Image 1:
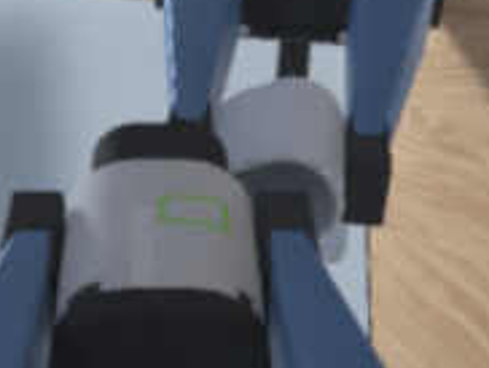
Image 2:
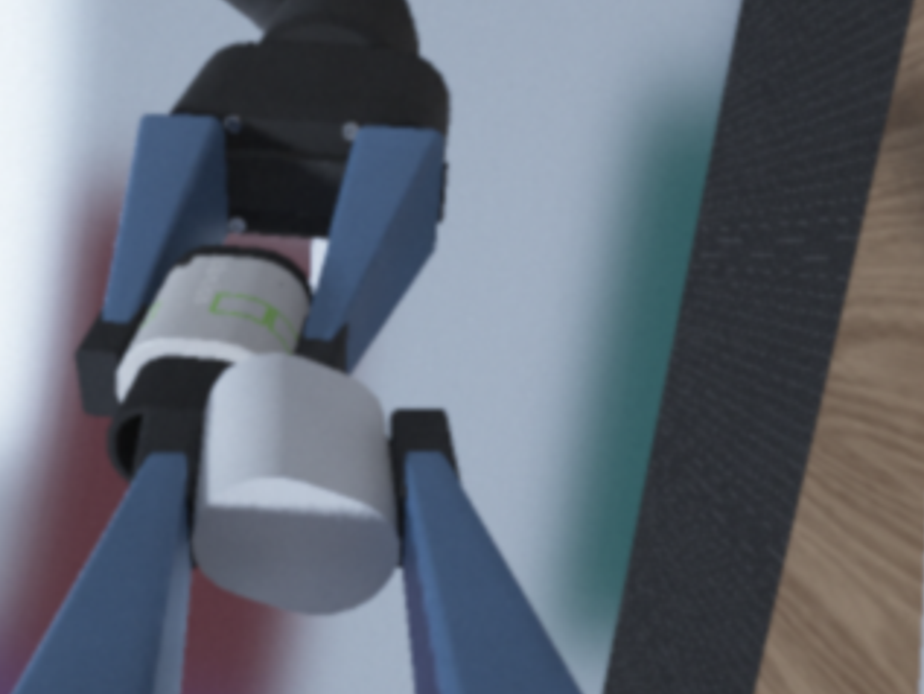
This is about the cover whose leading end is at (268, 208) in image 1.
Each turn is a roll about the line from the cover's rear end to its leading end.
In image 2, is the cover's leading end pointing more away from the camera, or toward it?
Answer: away

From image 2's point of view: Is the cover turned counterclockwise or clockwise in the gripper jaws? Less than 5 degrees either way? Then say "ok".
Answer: clockwise

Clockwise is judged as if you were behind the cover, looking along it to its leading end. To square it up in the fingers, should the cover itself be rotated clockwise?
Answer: no

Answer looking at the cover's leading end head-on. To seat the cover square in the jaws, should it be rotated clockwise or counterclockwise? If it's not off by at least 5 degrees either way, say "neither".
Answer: clockwise

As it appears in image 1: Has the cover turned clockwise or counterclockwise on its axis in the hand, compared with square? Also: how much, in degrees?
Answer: 25 degrees counterclockwise
